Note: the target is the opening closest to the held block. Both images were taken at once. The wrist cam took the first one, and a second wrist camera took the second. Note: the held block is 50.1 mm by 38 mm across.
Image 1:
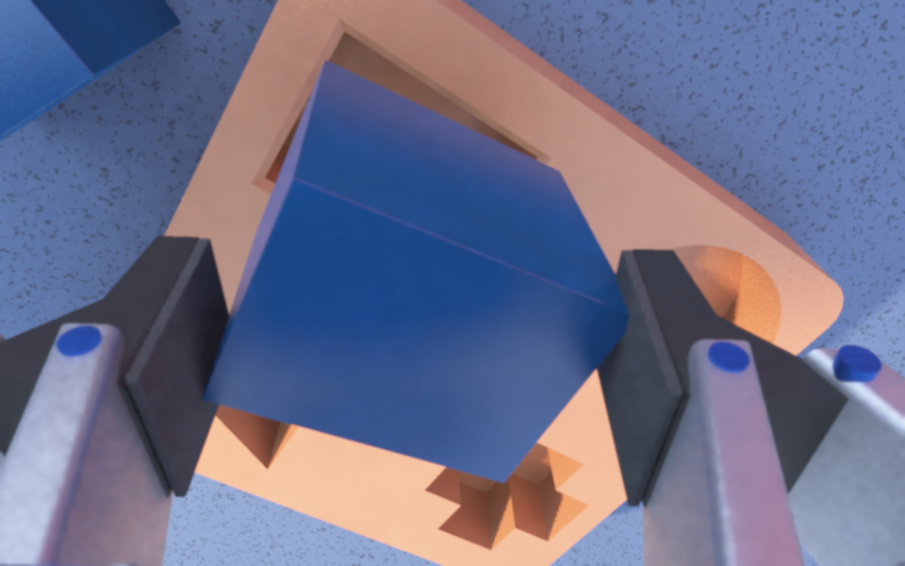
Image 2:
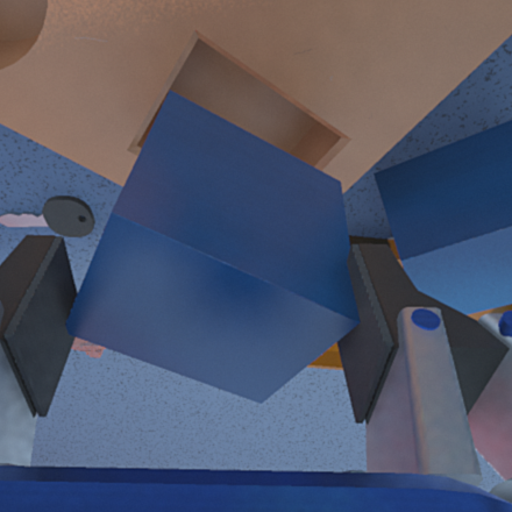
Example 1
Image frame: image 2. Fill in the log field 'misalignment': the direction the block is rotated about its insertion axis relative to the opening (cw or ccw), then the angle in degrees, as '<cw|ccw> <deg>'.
ccw 6.2
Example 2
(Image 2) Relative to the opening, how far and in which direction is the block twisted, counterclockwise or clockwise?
It's twisted 6.2° counterclockwise.
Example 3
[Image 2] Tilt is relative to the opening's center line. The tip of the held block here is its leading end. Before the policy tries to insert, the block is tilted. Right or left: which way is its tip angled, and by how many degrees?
Right, 3.3 degrees
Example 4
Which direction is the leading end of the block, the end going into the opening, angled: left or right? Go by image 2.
right
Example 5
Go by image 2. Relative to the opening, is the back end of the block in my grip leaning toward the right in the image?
No
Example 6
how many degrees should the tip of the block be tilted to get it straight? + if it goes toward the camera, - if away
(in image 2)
+1.7°
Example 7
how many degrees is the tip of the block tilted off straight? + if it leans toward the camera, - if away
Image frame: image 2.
-1.7°
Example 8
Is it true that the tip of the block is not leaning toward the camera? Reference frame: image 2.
Yes
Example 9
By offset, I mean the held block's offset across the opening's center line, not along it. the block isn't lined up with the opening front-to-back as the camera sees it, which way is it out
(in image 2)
back, away from the camera
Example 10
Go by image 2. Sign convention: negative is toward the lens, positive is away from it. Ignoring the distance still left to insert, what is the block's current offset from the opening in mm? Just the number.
2.4
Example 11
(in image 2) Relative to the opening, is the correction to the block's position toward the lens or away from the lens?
Toward the lens
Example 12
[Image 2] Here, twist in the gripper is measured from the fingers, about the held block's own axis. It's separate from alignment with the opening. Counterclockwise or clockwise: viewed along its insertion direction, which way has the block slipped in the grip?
It has slipped clockwise in the grip.
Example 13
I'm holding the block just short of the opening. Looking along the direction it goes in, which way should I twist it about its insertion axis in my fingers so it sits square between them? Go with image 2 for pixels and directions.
Counterclockwise
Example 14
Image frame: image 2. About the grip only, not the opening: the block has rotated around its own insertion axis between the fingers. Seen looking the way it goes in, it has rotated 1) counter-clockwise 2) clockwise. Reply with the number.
2
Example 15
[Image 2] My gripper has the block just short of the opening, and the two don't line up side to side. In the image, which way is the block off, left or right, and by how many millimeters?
Left, 2.1 mm
